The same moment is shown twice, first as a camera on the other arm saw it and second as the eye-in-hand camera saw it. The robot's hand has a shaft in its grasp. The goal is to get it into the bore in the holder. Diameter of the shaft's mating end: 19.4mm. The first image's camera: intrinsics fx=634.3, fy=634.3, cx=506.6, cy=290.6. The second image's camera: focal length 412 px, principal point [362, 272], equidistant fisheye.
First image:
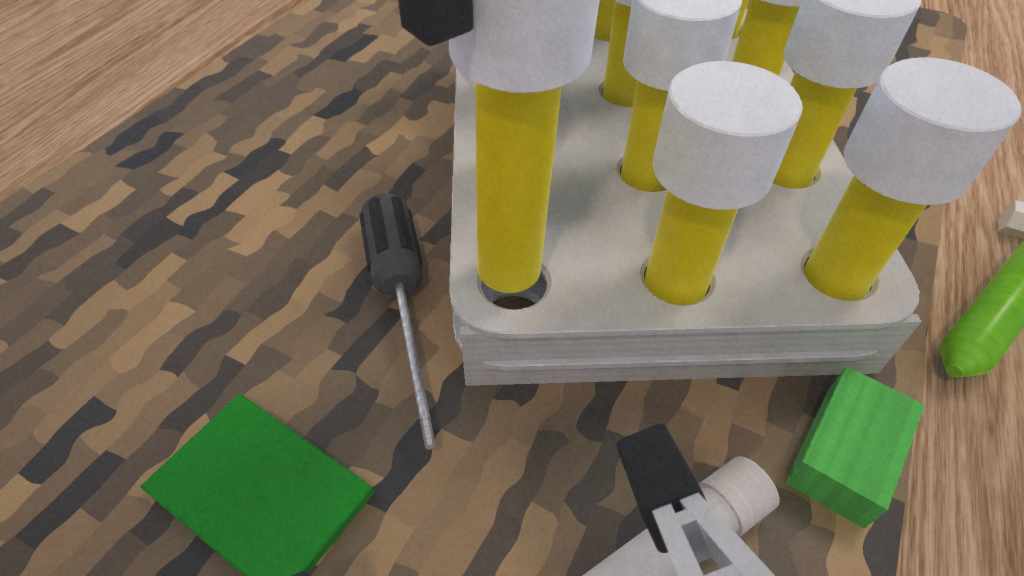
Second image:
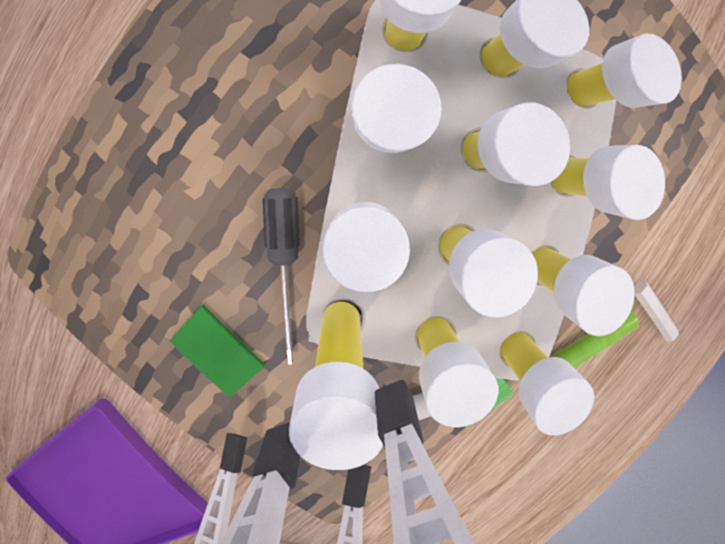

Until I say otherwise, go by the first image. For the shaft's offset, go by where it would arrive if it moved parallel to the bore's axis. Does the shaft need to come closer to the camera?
Yes.
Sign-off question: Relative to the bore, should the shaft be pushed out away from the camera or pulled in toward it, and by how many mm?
In toward the camera, 1.3 mm
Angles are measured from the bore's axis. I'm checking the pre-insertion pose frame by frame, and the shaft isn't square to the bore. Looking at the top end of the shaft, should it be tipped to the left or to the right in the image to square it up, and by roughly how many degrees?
To the left, about 2°
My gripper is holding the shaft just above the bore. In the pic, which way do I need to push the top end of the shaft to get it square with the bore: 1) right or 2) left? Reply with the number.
2
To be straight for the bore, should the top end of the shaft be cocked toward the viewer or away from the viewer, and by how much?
Away from the viewer, 2°
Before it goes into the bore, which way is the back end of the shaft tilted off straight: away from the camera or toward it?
The back end is tilted 2° toward the camera.
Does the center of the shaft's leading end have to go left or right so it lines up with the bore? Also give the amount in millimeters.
1.6 mm right
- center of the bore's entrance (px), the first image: [514, 280]
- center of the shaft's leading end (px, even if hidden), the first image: [508, 269]
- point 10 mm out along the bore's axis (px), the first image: [514, 258]
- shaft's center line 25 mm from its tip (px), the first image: [511, 211]
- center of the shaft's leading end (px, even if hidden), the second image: [341, 318]
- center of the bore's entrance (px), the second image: [343, 319]
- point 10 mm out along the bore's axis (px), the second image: [343, 326]
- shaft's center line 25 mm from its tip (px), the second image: [340, 339]
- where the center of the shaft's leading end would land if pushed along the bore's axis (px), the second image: [341, 316]
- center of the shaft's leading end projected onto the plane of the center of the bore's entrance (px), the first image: [508, 277]
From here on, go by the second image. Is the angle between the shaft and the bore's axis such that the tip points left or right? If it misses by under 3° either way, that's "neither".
neither
